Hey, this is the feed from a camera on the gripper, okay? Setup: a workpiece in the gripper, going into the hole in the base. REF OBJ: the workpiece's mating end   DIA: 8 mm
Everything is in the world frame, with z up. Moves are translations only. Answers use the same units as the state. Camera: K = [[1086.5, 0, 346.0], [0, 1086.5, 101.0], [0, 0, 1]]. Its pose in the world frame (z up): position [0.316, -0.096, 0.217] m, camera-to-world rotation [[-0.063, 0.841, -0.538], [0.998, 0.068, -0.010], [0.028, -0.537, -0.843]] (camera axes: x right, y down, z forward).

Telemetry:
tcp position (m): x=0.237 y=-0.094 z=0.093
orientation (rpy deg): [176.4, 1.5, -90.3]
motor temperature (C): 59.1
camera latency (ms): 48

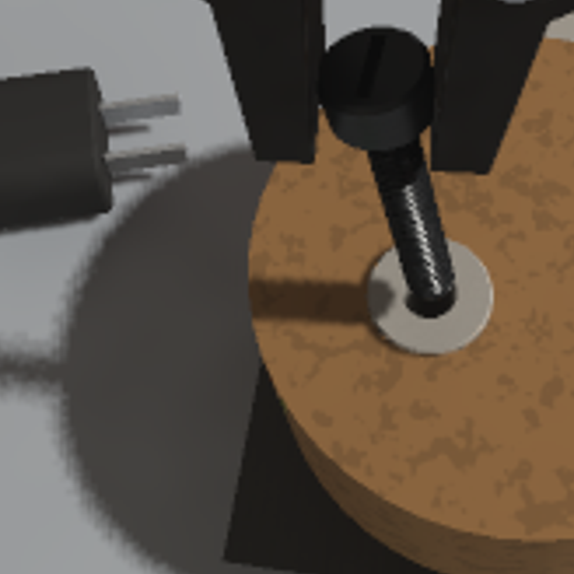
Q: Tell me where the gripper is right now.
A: x=0.237 y=-0.094 z=0.093
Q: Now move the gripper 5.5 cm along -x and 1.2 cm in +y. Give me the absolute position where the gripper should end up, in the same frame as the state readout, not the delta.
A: x=0.182 y=-0.082 z=0.093
